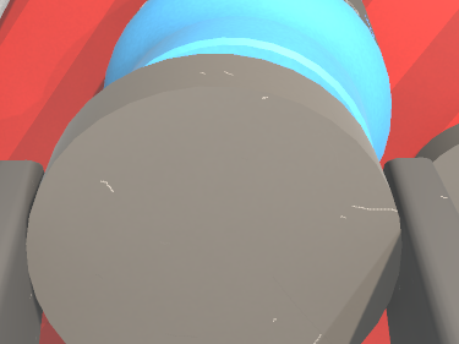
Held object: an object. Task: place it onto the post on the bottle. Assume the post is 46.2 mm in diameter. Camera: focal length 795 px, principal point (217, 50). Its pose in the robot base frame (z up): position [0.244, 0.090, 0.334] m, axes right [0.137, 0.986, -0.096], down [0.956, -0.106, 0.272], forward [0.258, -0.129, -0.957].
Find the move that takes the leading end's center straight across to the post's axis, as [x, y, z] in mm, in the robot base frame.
[0.4, 1.7, 0.0]
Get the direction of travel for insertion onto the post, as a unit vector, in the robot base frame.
[0.00, 0.00, -1.00]
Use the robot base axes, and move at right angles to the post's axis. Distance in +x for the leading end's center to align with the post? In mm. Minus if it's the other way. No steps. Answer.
+0.4
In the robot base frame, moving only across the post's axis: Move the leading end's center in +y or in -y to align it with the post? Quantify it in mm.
1.7 mm +y
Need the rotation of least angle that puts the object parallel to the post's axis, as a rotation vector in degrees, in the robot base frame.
[5, -6, 0]
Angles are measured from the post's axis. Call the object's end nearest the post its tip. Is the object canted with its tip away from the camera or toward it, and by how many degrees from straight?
Tip toward the camera, 4°
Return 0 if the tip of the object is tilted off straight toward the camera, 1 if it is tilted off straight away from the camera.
0
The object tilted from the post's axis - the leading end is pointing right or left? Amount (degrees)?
7 degrees left
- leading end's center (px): (214, 211)
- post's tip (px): (232, 175)
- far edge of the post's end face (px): (209, 291)
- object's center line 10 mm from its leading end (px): (214, 251)
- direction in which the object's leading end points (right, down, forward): [-0.01, -0.35, 0.94]
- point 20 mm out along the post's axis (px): (221, 236)
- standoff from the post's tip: 13.1 mm
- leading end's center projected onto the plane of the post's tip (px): (222, 173)
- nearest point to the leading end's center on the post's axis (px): (226, 213)
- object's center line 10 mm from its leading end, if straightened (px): (206, 245)
